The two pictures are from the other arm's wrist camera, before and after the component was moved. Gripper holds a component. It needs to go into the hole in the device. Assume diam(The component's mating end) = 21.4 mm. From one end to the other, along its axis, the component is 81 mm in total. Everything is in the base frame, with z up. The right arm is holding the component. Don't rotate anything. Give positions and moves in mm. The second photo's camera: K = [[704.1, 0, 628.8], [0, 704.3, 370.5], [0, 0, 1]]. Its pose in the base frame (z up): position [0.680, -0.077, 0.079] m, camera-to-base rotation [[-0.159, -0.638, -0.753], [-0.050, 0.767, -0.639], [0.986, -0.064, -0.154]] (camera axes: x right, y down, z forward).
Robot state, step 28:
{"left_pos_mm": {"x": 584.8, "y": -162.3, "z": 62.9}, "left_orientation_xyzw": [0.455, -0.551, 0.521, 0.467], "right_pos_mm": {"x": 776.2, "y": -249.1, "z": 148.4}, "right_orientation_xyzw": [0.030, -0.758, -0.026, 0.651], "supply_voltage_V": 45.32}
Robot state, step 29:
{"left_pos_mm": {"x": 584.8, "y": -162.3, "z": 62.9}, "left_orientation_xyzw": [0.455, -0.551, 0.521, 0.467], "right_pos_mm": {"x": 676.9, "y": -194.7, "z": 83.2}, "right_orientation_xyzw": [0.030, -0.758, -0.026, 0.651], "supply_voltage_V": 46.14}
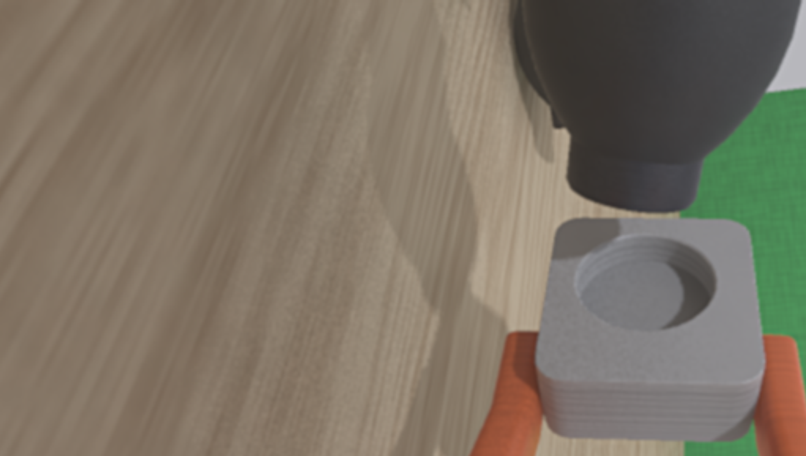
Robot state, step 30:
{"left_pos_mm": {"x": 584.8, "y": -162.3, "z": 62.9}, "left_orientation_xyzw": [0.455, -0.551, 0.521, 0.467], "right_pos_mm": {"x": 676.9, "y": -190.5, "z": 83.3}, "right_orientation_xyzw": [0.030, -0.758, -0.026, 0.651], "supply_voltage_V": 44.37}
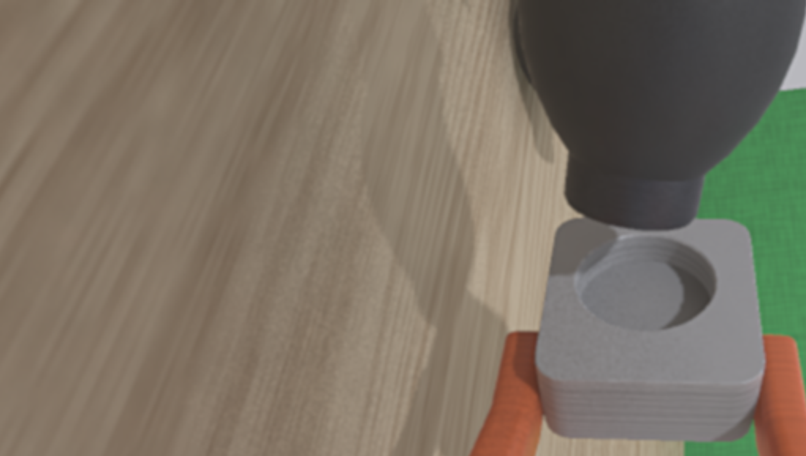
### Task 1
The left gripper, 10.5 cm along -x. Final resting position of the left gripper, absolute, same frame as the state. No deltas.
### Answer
{"x": 479.8, "y": -162.3, "z": 62.9}
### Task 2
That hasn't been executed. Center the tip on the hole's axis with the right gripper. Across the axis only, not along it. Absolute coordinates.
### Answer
{"x": 676.5, "y": -191.0, "z": 85.9}
